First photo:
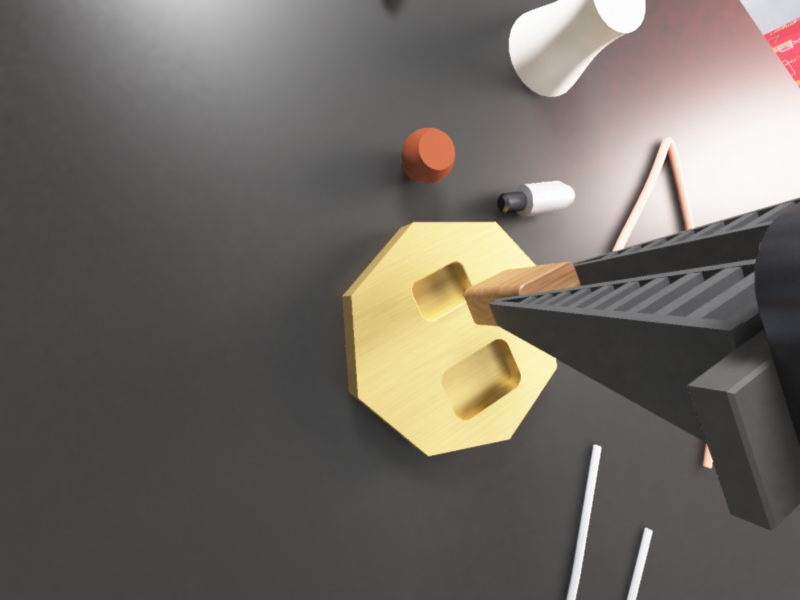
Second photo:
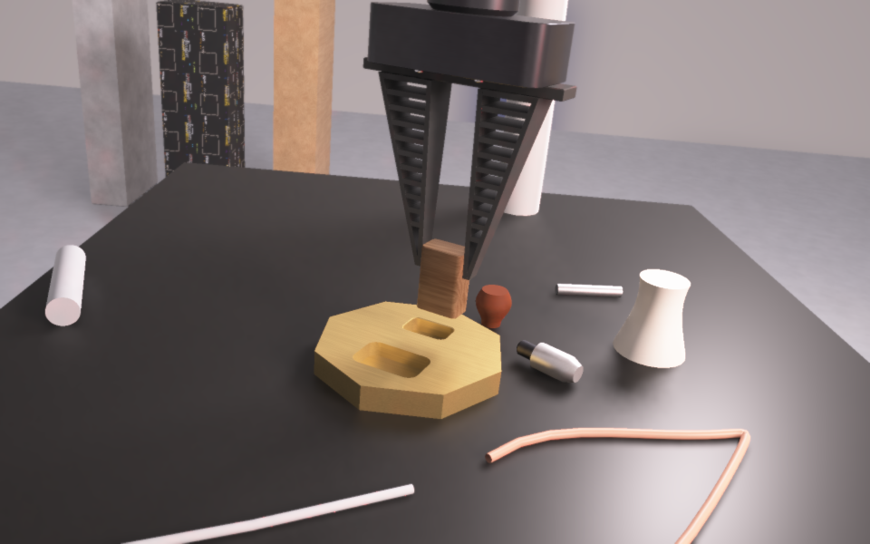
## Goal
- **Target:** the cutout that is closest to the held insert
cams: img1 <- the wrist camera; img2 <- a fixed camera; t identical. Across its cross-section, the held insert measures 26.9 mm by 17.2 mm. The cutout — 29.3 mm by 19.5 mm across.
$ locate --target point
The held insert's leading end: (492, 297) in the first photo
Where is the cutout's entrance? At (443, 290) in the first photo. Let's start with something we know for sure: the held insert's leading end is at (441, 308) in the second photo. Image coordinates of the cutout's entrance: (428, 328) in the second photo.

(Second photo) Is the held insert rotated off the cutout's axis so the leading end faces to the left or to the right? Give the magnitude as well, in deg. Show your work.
Leading end at (441, 308)
30 mm back along its center line: (446, 262)
If it were straight, that would be at (446, 262)
The difference has a component of 0.0 px to the left
At about 1.71 px/mm, that's 0.0 / 1.71 = 0.0 mm
Its rear end leans asin(0.0 / 30) = 0° that way
=> 0°

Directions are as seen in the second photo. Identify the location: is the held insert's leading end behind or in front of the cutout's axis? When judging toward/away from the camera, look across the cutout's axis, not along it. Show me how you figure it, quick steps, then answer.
The second photo: leading end at (441, 308), cutout at (428, 328)
The first photo: leading end at (492, 297), cutout at (443, 290)
Let g be the gap along the axis, d the offset away from the second photo's camera, and s the offset to the right in the second photo
s ≈ 6.6 mm
In the second photo it looks 12.2 mm out along the axis: 0.89 g + 0.45 d = 12.2
In the first photo it looks 21.3 mm out along the axis: 0.46 g - 0.64 d + 0.62 s = 21.3
Solving: g = 20.0 mm, d = -12.5 mm
=> In front

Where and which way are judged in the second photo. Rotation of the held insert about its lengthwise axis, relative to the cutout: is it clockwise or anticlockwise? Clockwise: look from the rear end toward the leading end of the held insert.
Clockwise
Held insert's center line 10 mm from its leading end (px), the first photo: (505, 296)
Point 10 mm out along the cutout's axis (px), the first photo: (453, 290)
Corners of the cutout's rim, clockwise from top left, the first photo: (409, 285), (459, 259), (475, 295), (426, 323)
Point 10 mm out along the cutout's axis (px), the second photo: (429, 313)
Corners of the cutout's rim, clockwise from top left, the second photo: (400, 327), (415, 316), (456, 328), (442, 340)
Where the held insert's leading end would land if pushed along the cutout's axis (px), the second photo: (438, 338)
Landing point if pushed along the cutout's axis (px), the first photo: (469, 297)
